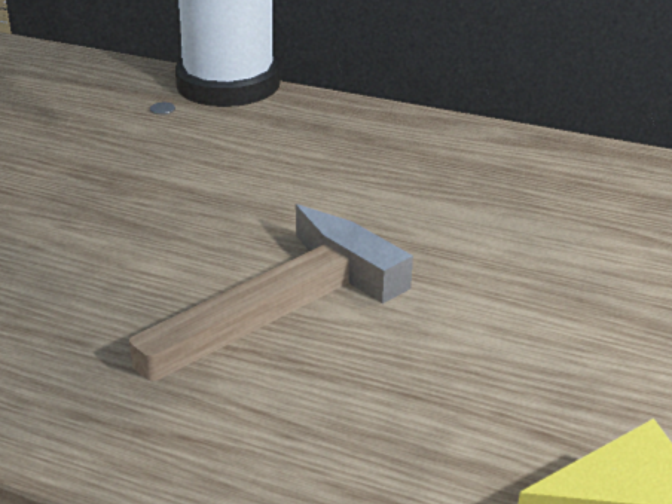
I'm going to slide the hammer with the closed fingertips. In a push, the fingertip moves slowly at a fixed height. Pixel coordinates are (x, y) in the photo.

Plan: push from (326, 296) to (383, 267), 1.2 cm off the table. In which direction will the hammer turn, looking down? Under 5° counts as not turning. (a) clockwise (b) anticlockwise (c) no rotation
b

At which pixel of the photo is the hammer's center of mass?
(344, 259)

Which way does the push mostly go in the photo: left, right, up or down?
right
